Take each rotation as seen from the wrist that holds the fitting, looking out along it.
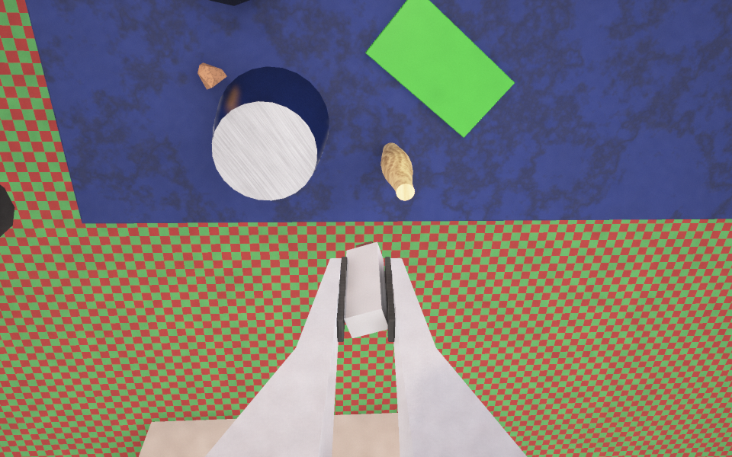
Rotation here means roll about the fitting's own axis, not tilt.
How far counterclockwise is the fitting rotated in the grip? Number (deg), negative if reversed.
17.6

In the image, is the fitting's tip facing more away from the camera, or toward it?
Away
